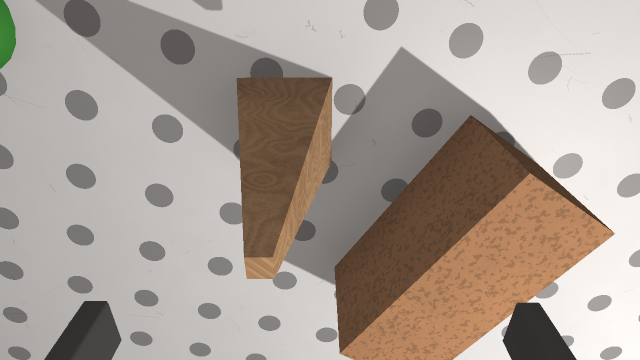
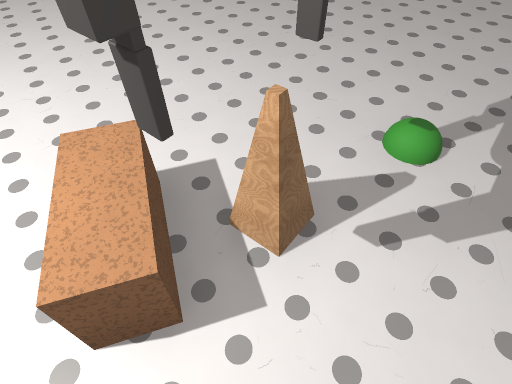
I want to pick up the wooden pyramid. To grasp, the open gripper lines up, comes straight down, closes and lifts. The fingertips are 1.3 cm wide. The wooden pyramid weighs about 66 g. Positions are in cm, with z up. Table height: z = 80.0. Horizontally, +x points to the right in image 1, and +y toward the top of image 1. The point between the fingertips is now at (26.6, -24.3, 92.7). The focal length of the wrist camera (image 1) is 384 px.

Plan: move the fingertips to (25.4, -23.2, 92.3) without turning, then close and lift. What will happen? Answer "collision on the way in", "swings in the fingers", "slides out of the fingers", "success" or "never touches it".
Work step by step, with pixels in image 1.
Open fingertips: (62, 281) and (463, 283)
Their height above the table: 12.3 cm
Way in: clear.
Between the pads: nothing. They close 0.8 cm short of it.
Answer: never touches it

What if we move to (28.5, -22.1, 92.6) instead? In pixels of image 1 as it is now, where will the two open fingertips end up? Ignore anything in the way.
(169, 256) and (604, 258)

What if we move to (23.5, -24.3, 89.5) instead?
(66, 244) and (376, 246)
